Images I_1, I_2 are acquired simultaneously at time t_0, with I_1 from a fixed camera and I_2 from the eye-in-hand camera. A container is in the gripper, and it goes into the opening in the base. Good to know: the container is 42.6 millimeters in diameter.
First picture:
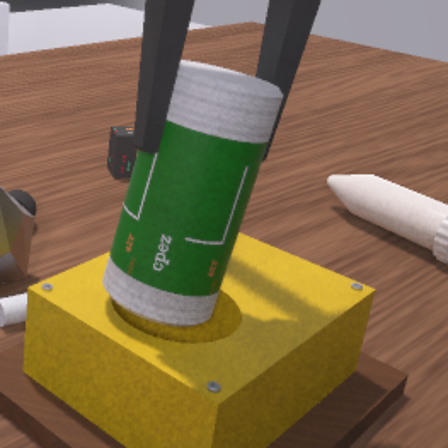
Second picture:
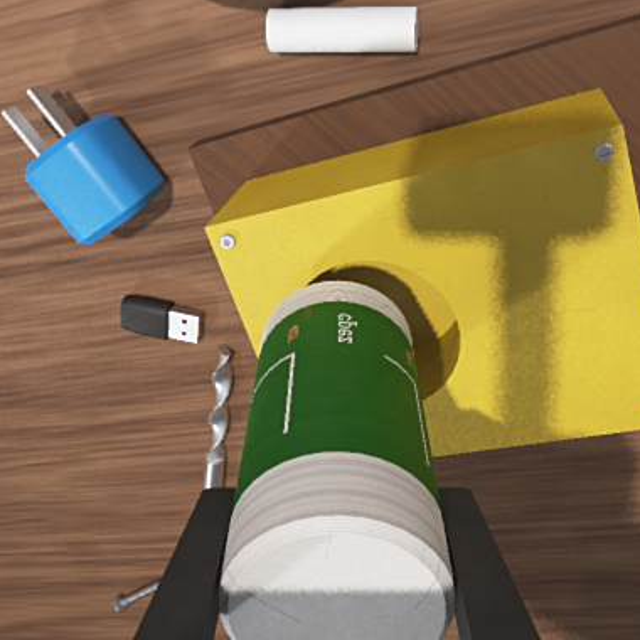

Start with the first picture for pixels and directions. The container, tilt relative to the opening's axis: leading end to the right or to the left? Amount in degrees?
8.6 deg left
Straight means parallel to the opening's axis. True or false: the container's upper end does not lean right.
false
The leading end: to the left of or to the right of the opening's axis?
left
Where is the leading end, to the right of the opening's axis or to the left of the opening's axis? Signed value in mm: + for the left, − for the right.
7.8
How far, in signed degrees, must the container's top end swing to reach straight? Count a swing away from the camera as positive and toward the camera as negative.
-6.6°
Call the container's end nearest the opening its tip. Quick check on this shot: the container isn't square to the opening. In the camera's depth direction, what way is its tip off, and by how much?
Toward the camera, 6.6°
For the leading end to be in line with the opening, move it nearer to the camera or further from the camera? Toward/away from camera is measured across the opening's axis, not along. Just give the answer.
further
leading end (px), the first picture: (155, 299)
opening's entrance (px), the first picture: (175, 305)
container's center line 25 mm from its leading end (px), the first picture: (173, 240)
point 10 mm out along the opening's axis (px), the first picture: (178, 282)
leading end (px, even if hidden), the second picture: (336, 343)
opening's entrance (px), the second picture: (373, 338)
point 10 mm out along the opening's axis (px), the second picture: (368, 357)
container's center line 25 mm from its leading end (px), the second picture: (336, 395)
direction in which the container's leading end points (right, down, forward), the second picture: [0.00, -0.41, 0.91]
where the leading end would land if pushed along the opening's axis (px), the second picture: (339, 335)
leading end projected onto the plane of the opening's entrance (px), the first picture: (153, 309)
